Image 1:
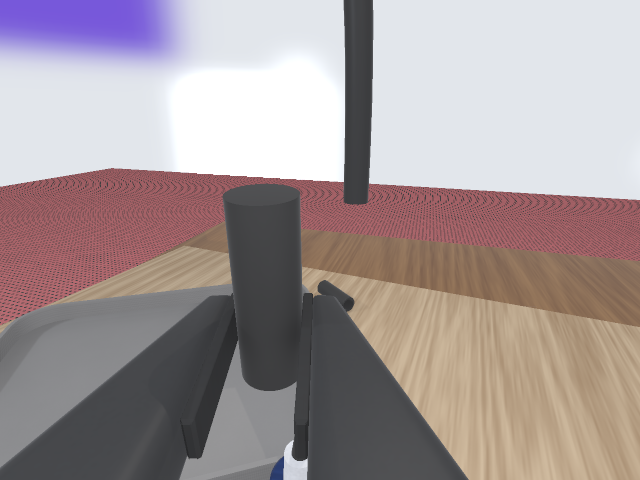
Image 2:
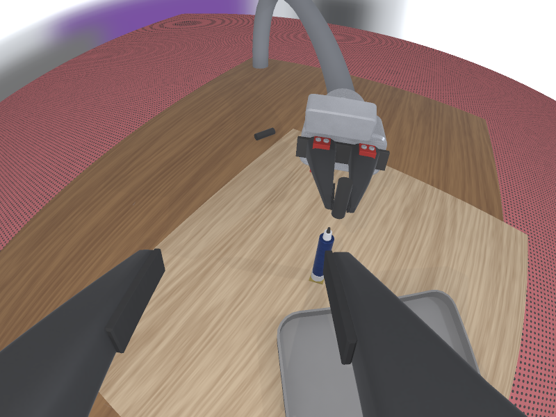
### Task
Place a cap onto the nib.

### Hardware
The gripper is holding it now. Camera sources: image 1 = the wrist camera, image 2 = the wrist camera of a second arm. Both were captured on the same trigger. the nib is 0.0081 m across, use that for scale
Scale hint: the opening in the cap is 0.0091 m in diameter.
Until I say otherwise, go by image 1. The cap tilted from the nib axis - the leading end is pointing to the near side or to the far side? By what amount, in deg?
1° to the far side

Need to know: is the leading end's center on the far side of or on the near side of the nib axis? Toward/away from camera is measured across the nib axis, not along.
Far side

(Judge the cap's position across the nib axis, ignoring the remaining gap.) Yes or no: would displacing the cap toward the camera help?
Yes
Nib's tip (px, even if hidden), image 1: (300, 435)
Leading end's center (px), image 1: (273, 368)
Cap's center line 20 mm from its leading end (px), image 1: (267, 280)
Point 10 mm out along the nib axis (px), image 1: (299, 401)
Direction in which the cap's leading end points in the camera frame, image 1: [0.00, 0.92, 0.40]
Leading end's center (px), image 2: (338, 214)
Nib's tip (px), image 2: (329, 228)
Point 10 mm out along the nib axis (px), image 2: (330, 220)
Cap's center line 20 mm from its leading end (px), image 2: (342, 196)
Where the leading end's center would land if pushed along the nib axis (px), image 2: (334, 229)
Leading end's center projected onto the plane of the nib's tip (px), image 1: (277, 435)

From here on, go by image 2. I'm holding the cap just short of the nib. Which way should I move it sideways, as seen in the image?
Left.

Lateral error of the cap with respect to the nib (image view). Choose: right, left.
Right
